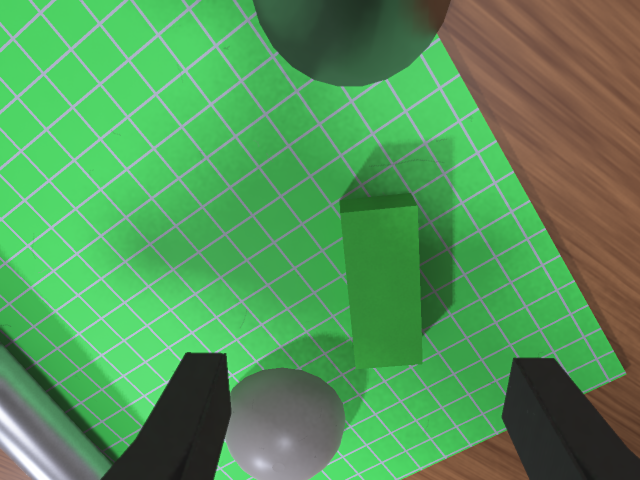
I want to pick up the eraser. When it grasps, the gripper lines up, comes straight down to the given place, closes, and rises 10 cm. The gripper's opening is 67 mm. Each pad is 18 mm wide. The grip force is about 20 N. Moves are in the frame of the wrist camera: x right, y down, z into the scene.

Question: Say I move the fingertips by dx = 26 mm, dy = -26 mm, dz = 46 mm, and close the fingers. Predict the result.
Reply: It's held firmly, and lifts cleanly.

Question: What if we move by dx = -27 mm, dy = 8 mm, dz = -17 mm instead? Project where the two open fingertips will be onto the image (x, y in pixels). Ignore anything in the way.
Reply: (82, 447) and (406, 453)

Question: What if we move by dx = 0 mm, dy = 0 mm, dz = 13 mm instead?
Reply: (238, 369) and (487, 373)
